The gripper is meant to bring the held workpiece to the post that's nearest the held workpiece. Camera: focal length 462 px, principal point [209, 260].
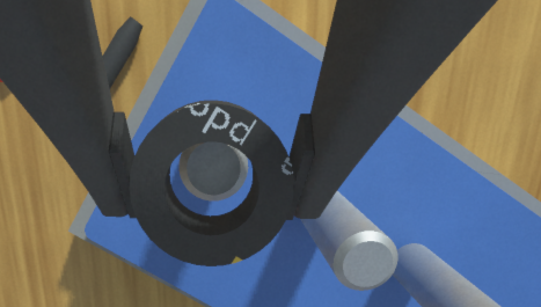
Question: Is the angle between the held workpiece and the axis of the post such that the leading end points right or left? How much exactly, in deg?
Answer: 0°

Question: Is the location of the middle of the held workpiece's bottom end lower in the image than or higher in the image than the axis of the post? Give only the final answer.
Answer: lower

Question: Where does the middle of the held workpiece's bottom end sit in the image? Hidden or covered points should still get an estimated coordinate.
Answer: [211, 175]

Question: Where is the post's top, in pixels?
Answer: [213, 168]

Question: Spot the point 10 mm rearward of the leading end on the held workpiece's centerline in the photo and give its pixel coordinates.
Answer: [211, 185]

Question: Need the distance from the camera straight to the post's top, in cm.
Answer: 11.3 cm

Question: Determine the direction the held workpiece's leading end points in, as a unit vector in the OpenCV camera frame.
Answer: [0.00, -0.37, 0.93]

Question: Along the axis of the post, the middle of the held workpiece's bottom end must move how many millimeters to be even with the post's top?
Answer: Unclear from nearly end-on: probably 0 to 13 mm. A side view would help.

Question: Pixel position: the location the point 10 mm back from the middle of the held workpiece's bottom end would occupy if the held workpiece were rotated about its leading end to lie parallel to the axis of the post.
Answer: [211, 185]
